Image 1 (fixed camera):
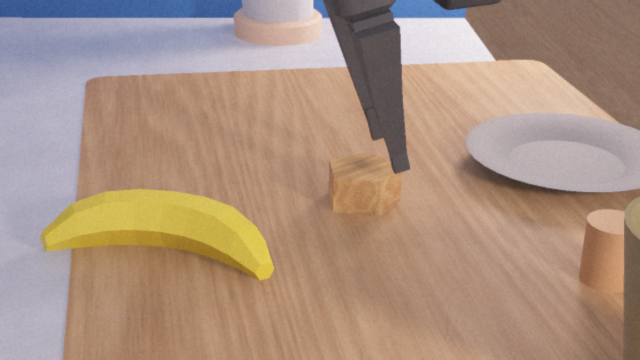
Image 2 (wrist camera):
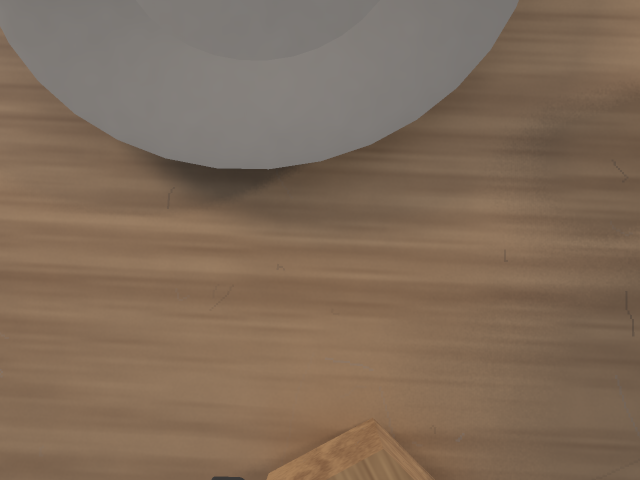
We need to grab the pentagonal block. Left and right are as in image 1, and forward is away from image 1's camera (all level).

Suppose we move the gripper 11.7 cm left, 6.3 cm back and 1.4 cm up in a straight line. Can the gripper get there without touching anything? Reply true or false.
true
